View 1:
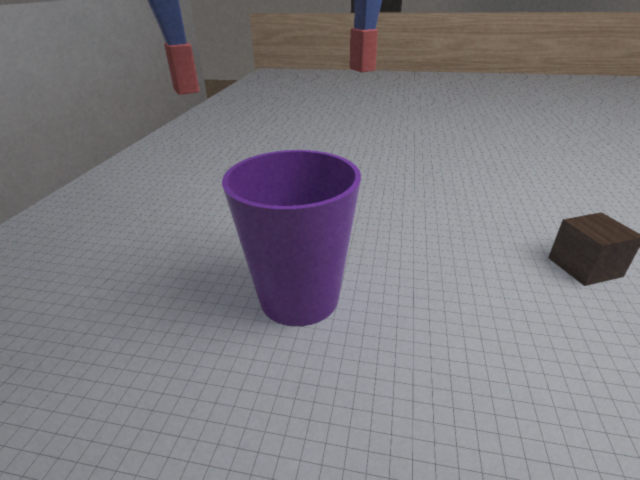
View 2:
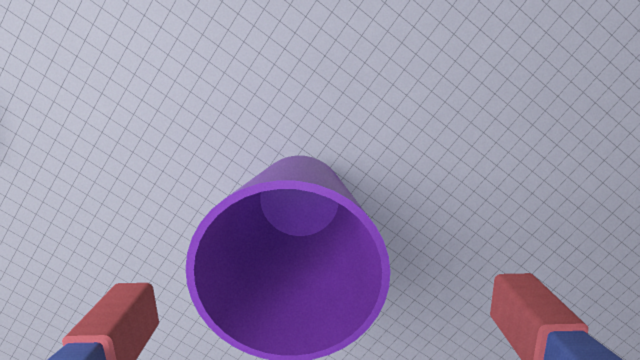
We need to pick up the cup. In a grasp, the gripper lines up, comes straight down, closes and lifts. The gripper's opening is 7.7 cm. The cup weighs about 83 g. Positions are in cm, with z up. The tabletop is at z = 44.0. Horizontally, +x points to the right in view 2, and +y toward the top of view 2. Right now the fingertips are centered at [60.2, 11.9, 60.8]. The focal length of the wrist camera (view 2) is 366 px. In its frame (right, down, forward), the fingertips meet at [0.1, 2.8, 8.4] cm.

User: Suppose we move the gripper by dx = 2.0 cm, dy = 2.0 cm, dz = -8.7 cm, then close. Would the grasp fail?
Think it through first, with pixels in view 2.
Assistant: Open fingertips: [278, 145] and [452, 140]
Their height above the table: 8.1 cm
Way in: clear.
Between the pads: nothing. They close 0.5 cm to the side of it.
Answer: Yes.

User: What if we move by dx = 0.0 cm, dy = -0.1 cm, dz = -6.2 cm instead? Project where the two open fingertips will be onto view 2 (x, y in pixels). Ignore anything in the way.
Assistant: [224, 211] and [419, 206]

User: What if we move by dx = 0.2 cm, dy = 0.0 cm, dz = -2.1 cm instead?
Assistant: [195, 258] and [464, 252]

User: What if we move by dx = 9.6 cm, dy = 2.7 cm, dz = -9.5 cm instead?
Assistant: [445, 127] and [612, 123]

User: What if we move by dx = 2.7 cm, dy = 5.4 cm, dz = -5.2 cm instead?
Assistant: [286, 62] and [523, 56]

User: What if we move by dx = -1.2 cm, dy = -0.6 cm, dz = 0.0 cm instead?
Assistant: [107, 325] and [434, 317]

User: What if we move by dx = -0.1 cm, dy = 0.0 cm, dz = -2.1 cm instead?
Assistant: [186, 260] and [455, 253]
